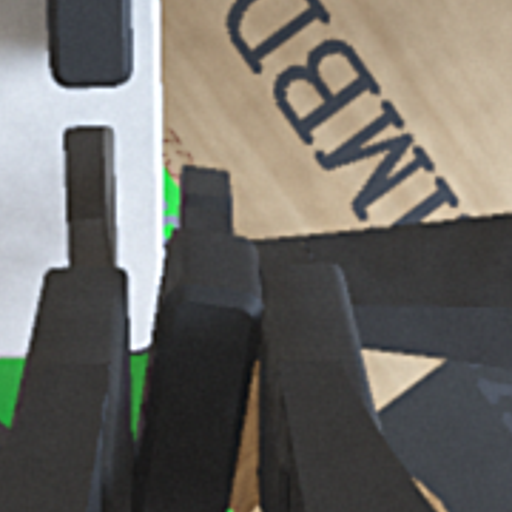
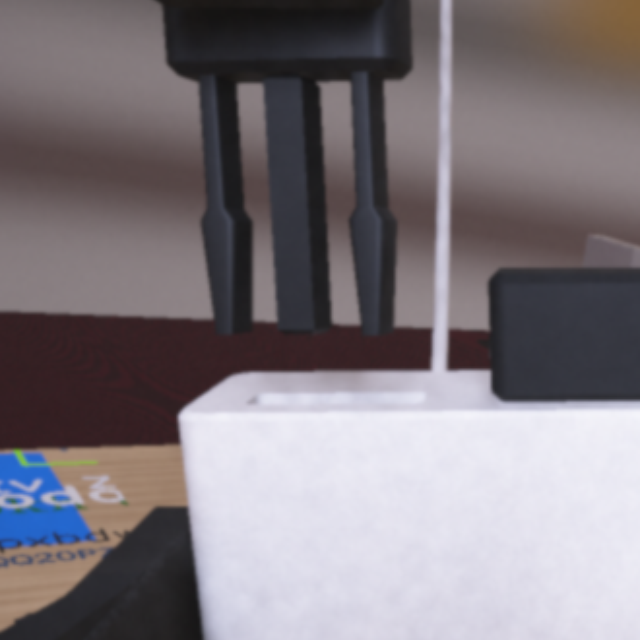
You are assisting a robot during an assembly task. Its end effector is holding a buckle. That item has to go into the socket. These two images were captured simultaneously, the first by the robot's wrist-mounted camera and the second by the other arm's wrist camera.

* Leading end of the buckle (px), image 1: [193, 246]
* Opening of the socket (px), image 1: [91, 213]
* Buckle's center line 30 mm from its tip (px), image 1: [194, 377]
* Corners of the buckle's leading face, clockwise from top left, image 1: [181, 163], [230, 170], [204, 326], [157, 319]
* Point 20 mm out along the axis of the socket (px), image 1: [101, 286]
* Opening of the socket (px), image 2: [338, 398]
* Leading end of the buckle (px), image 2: [305, 333]
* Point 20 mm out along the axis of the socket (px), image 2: [325, 215]
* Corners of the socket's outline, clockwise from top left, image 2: [244, 404], [257, 393], [428, 392], [422, 403]
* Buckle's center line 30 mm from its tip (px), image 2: [288, 20]
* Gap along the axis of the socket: 8.9 mm
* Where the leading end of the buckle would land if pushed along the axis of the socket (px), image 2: [312, 419]
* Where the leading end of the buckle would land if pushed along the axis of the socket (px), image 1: [184, 216]
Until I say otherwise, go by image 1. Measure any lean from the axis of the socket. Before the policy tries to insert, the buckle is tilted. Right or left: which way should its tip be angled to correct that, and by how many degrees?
Left, 6 degrees
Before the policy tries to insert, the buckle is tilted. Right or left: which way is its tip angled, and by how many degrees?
Right, 6 degrees
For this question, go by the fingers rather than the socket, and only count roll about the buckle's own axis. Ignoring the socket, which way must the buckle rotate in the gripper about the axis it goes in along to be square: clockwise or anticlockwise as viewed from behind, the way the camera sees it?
anticlockwise
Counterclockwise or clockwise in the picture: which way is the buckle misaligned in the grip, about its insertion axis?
clockwise
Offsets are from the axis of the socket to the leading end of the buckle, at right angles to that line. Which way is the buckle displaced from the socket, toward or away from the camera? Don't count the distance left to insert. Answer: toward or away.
away
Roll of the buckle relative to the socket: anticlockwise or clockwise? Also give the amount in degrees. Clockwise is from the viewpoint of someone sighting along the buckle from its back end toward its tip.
Clockwise, 9°
